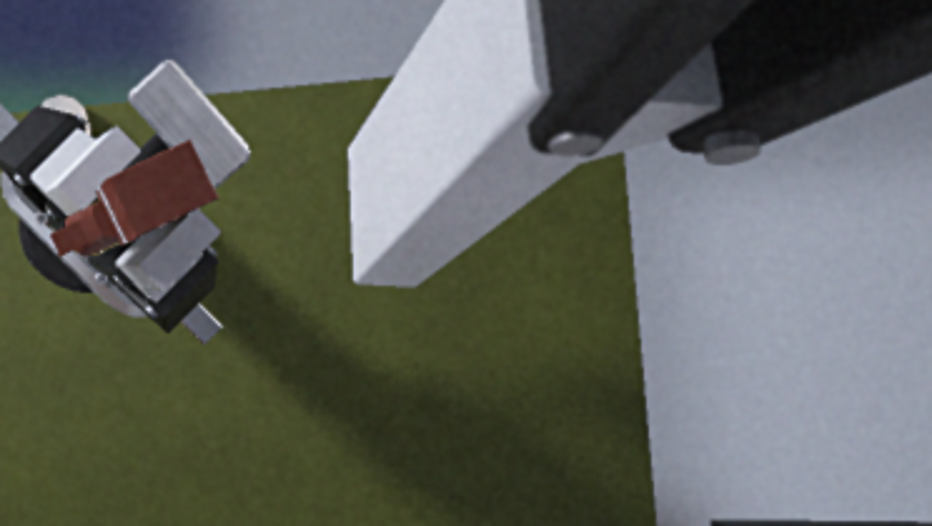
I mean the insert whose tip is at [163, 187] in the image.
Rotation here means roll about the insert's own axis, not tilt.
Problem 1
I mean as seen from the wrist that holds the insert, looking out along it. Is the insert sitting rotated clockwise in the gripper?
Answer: no
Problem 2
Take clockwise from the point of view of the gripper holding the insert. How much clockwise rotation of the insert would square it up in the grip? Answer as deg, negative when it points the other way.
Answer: 19.8
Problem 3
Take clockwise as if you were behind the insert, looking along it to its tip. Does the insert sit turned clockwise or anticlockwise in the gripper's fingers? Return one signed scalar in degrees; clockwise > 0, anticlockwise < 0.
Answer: -19.8
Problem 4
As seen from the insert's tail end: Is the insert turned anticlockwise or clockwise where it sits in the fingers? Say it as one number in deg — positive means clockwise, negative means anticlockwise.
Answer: -19.8
